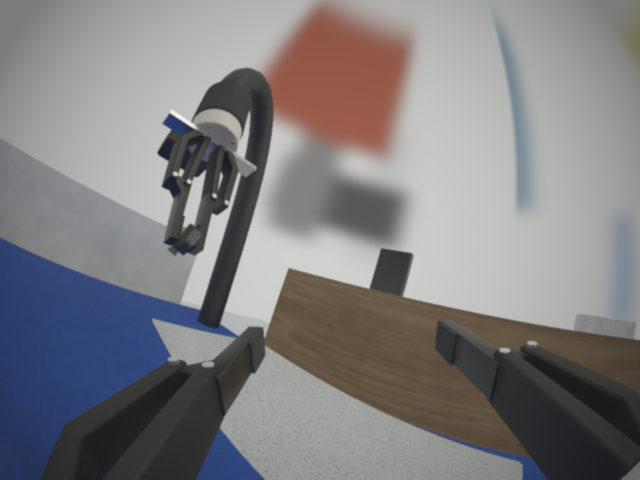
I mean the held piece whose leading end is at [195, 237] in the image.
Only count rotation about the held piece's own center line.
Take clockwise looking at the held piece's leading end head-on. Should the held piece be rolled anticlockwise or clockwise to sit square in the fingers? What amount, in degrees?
Anticlockwise, 18°
